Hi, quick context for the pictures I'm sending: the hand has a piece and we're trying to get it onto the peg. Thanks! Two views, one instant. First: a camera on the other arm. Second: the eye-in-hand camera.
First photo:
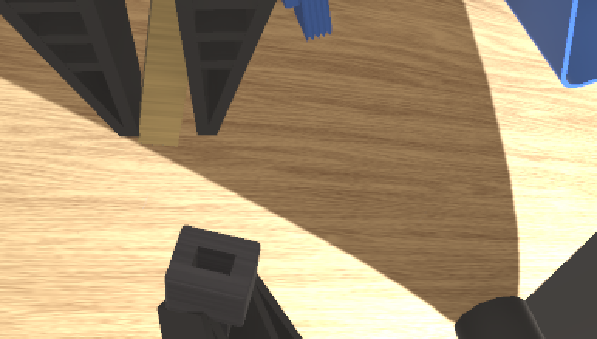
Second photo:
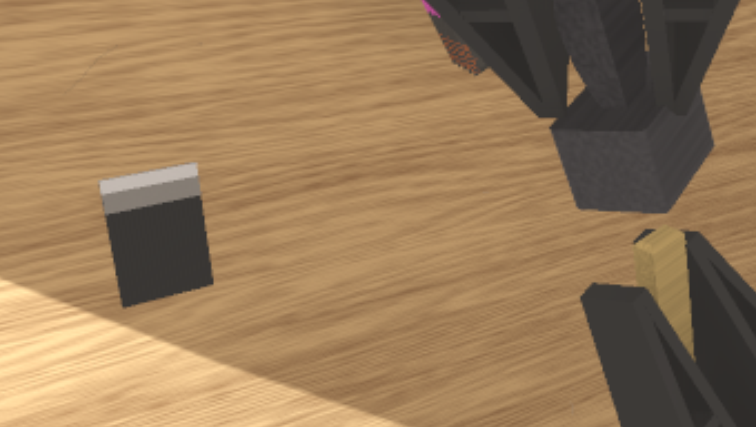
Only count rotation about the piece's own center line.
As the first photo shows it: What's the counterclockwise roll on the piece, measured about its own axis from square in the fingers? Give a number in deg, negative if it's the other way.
22
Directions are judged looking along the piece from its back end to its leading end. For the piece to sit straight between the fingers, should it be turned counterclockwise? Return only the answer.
Yes
